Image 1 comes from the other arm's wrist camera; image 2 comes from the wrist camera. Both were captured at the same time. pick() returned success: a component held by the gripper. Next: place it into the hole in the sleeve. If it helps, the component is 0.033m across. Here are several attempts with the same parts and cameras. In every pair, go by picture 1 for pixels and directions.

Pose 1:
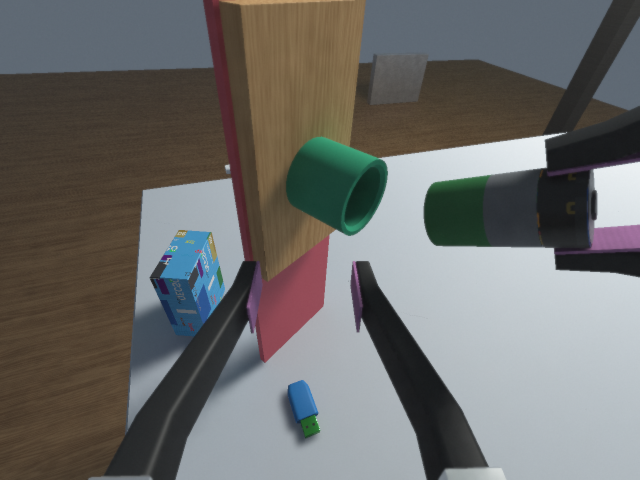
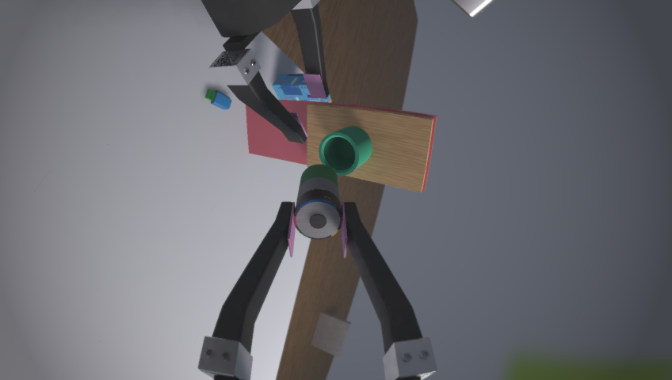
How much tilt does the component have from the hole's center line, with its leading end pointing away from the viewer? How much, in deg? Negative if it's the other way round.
+16
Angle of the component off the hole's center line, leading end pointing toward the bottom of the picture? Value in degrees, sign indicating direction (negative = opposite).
+25
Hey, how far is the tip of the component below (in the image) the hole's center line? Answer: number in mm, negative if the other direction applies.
-8.1
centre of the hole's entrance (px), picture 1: (365, 199)
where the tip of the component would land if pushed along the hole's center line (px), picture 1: (380, 189)
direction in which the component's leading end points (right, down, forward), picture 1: [-0.72, -0.01, 0.69]

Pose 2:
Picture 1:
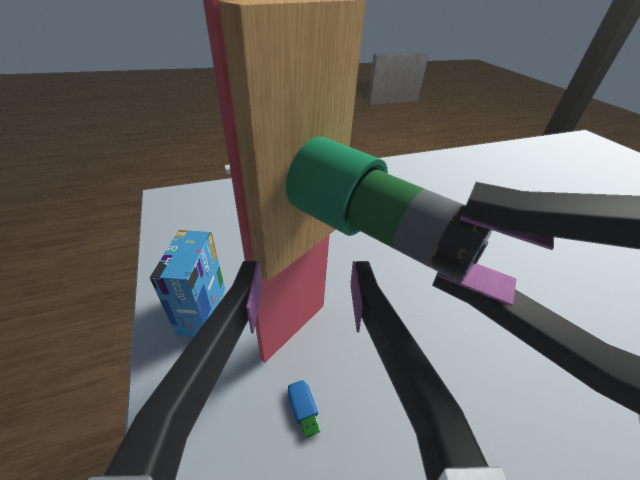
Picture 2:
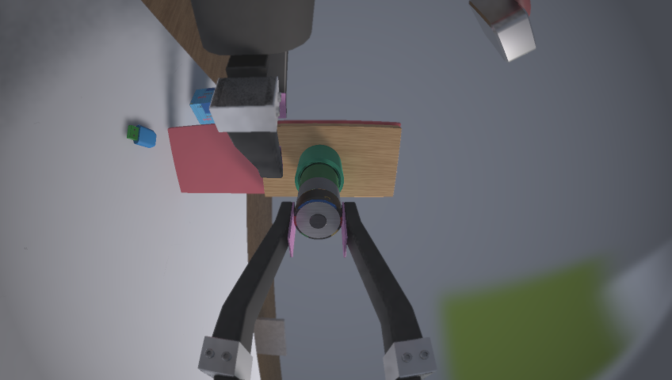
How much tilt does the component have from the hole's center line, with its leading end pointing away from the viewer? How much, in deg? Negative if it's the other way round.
0
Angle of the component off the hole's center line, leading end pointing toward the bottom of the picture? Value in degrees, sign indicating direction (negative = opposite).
0
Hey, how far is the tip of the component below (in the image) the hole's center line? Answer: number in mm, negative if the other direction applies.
0.0
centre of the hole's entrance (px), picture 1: (365, 199)
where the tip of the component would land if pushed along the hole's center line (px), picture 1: (365, 199)
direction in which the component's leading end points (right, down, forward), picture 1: [-0.78, -0.45, 0.44]

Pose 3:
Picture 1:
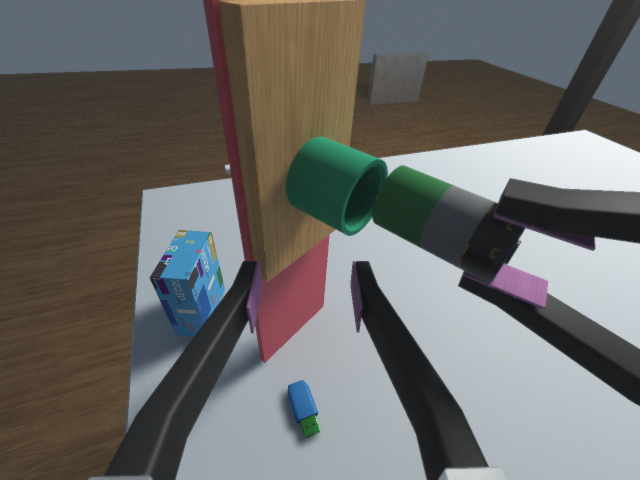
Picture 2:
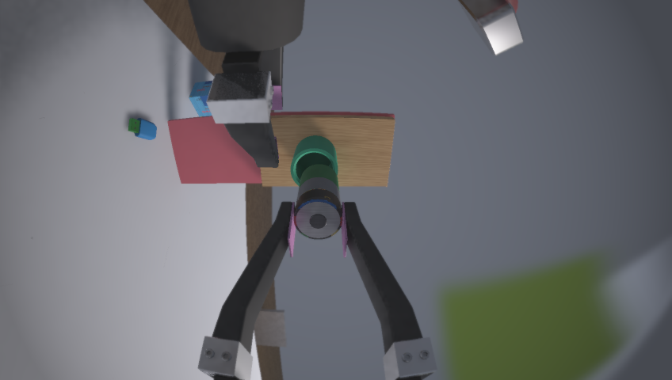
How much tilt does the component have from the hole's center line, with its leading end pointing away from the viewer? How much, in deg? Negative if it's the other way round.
+2
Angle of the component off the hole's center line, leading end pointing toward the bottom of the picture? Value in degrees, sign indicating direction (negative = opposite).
-1
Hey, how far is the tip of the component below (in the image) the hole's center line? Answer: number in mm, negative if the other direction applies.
-6.8
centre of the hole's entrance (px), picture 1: (365, 199)
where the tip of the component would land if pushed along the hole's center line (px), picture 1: (372, 187)
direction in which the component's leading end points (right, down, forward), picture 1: [-0.75, -0.47, 0.46]

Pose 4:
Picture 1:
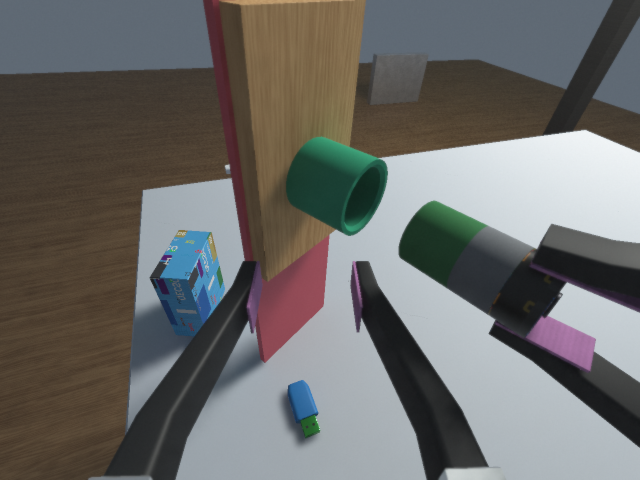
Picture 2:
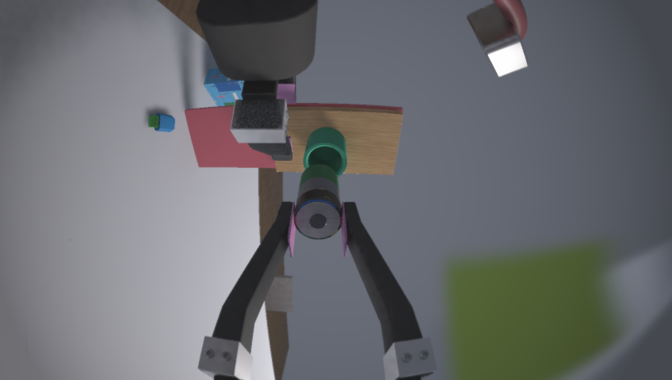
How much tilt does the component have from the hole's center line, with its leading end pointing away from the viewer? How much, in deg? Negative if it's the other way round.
+9
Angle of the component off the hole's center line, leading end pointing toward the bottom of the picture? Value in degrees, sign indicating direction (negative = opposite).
-4
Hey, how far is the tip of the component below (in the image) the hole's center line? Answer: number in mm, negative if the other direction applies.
+3.0
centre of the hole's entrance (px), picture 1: (365, 199)
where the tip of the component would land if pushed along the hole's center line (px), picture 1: (364, 204)
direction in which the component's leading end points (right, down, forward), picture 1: [-0.66, -0.49, 0.57]
